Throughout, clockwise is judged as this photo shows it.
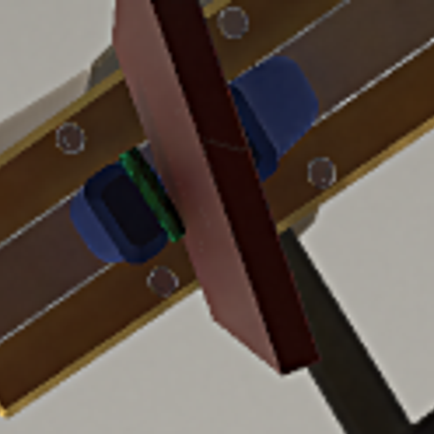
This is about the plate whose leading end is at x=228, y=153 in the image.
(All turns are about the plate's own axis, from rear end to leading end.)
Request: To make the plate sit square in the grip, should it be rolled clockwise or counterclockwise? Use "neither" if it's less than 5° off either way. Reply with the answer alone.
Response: counterclockwise

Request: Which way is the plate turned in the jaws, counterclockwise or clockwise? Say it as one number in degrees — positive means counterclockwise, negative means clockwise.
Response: -13
